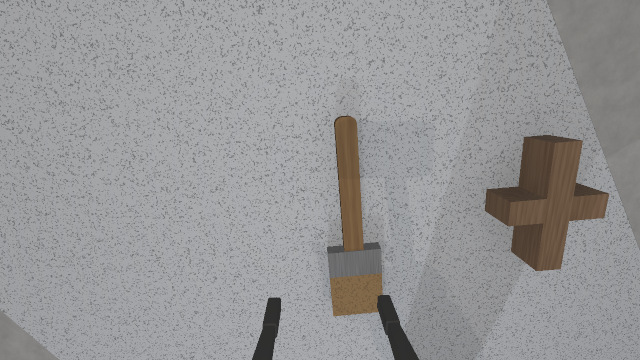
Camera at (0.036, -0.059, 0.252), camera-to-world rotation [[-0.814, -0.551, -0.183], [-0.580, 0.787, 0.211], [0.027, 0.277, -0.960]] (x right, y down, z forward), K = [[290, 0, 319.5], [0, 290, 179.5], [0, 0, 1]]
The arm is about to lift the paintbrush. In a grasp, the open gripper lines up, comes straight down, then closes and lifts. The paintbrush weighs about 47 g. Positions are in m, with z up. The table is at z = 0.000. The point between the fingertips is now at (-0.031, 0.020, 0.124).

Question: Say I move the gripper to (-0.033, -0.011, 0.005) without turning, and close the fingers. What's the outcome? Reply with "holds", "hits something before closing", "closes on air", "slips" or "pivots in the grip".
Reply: holds

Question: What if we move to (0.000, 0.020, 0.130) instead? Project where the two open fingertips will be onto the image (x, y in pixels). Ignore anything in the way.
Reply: (225, 280) and (330, 278)

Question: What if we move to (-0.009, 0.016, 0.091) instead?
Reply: (261, 244) and (342, 243)

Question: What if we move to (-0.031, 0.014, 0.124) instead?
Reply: (287, 295) and (383, 293)
